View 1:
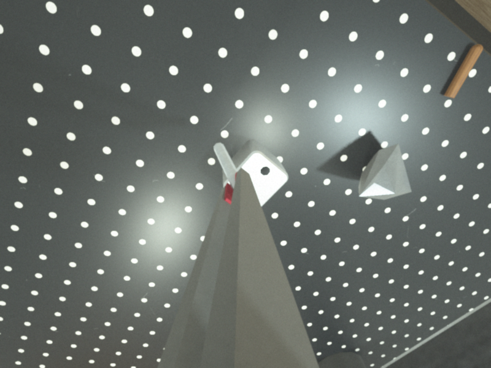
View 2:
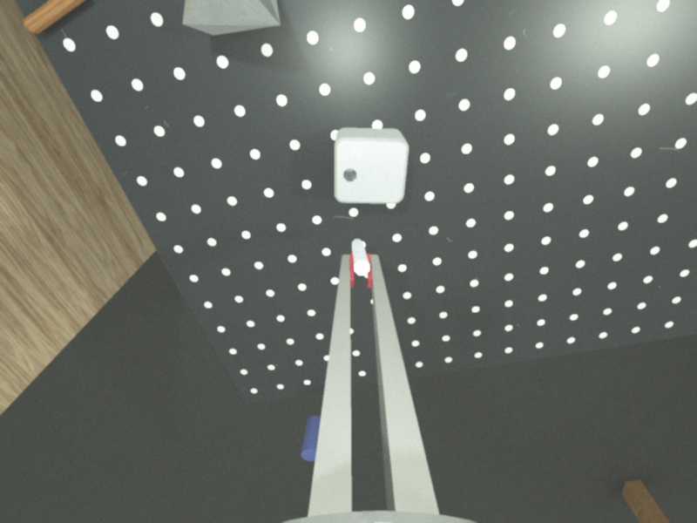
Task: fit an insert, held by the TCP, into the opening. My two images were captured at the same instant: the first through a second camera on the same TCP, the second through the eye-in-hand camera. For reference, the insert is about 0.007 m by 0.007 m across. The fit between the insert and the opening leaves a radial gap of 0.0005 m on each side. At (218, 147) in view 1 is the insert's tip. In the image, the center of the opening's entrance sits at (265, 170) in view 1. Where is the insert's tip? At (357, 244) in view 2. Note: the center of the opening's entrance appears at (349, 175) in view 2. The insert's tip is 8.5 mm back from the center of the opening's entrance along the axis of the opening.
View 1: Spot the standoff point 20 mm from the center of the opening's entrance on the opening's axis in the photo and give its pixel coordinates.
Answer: (269, 182)
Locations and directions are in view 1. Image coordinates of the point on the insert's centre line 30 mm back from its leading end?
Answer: (230, 171)
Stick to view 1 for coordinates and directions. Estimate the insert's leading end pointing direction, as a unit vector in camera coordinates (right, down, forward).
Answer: [-0.33, -0.61, 0.73]
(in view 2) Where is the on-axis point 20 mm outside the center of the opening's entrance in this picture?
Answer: (350, 186)
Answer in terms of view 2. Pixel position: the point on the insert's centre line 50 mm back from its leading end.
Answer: (360, 262)
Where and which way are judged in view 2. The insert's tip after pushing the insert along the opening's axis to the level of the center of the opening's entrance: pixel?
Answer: (356, 238)
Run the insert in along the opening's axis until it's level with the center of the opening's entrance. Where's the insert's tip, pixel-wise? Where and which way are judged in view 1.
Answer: (218, 143)
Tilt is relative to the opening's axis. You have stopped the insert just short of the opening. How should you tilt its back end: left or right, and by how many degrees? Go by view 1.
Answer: Left, 10°
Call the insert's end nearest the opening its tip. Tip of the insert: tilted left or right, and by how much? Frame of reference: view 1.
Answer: Left by 10°
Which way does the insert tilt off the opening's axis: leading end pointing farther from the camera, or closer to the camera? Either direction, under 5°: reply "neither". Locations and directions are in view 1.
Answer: closer
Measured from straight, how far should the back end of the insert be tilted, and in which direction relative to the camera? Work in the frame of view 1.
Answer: 15°, toward the camera
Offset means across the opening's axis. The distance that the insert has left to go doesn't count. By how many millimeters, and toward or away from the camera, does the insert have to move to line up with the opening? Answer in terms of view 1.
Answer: 31 mm away from the camera.
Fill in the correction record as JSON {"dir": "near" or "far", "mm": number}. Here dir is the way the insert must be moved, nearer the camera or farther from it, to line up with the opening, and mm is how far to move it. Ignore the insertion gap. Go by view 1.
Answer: {"dir": "far", "mm": 31}
